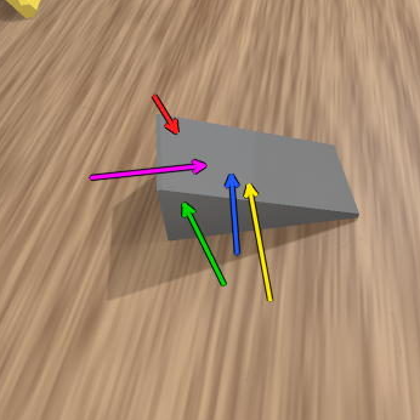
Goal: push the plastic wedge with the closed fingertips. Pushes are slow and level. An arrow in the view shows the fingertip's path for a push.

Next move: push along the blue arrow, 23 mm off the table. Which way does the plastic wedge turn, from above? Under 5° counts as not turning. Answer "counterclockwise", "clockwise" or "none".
none
